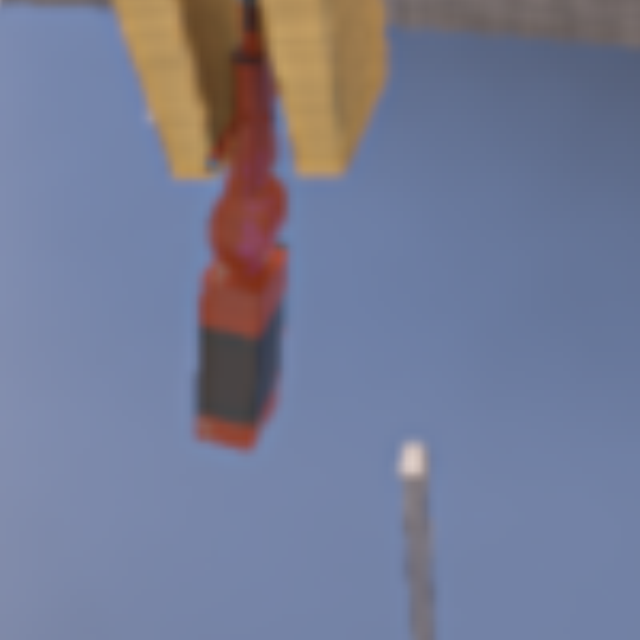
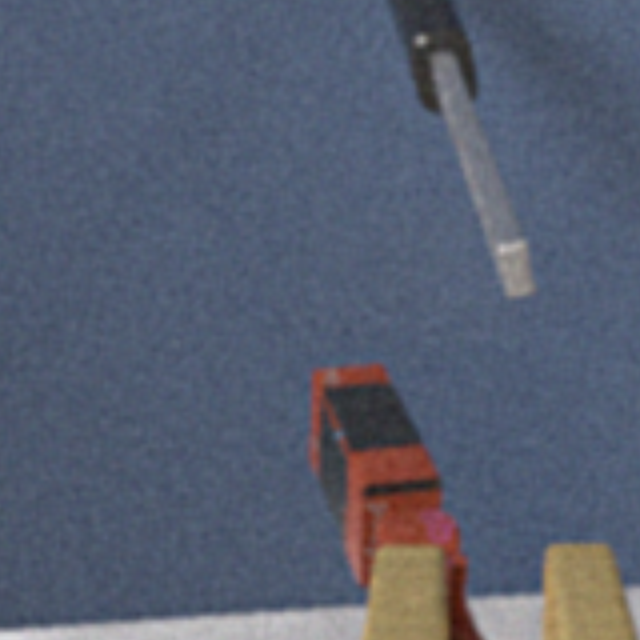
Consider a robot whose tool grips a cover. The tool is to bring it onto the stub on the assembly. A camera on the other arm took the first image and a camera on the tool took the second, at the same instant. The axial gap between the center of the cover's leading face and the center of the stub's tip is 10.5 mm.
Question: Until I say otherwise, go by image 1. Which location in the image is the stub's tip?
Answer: (413, 458)
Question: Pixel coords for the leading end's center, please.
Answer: (236, 420)
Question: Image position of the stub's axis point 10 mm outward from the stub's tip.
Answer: (410, 391)
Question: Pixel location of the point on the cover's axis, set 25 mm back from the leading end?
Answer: (247, 237)
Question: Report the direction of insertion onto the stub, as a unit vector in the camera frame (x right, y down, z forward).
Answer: [0.00, 0.75, 0.67]
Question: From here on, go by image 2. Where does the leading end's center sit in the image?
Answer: (346, 412)
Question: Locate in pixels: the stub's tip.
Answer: (517, 271)
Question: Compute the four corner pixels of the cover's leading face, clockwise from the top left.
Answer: (312, 368), (384, 362), (379, 455), (309, 462)
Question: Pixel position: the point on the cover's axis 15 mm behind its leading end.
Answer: (382, 492)
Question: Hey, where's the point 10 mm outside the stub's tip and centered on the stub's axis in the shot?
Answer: (534, 318)
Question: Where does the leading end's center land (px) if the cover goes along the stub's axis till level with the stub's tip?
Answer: (338, 359)
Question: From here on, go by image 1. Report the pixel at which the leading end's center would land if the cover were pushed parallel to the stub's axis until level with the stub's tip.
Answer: (245, 490)
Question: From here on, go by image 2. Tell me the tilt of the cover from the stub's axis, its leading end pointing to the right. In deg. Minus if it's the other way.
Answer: -7.8
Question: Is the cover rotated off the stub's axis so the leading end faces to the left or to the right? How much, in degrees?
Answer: left, 7.8°
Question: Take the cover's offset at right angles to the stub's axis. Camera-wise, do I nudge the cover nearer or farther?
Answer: nearer
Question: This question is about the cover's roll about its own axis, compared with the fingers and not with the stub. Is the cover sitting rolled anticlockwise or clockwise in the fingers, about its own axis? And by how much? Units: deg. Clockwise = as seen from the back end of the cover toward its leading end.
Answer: clockwise, 2.1°
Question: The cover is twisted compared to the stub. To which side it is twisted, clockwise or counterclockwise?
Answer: Clockwise
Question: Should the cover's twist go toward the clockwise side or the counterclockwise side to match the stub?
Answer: counterclockwise
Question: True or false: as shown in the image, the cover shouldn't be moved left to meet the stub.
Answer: True
